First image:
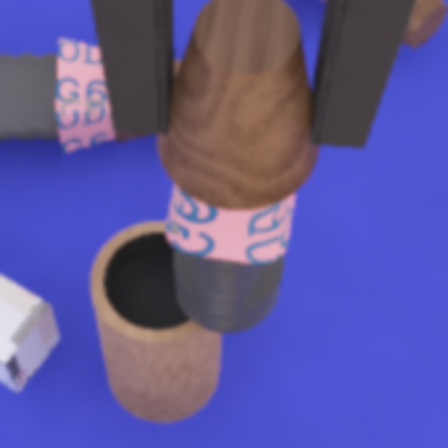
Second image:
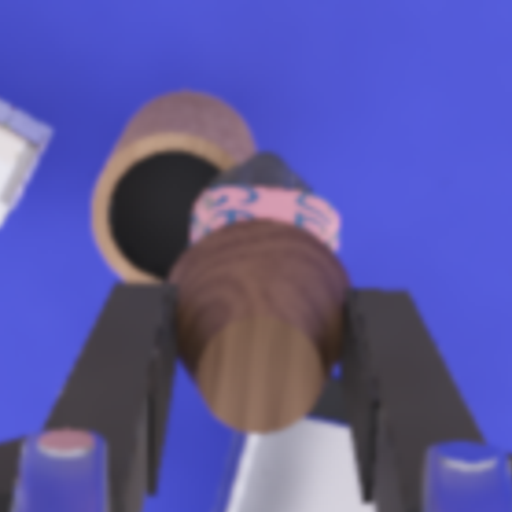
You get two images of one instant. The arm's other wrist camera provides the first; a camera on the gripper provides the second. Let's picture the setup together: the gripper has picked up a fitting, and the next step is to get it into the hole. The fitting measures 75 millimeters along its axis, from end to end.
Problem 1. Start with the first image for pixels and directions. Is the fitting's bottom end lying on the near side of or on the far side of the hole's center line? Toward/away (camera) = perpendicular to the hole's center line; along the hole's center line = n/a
near side
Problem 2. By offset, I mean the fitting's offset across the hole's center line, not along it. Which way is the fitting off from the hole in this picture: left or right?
right
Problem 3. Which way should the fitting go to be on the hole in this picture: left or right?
left
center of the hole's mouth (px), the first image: [158, 279]
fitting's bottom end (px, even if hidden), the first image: [226, 287]
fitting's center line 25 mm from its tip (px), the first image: [231, 223]
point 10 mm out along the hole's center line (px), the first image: [156, 255]
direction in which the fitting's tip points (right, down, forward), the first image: [0.01, 0.43, 0.90]
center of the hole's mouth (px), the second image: [173, 216]
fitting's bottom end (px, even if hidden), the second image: [258, 223]
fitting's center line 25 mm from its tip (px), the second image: [258, 262]
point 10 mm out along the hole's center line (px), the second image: [170, 231]
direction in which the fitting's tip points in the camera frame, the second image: [0.04, -0.36, 0.93]
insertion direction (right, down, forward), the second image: [0.04, -0.36, 0.93]
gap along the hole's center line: 0 mm
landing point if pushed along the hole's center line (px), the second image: [258, 222]
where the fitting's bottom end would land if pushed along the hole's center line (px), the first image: [226, 288]
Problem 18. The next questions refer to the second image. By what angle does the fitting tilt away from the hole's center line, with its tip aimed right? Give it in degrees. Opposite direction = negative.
0.0
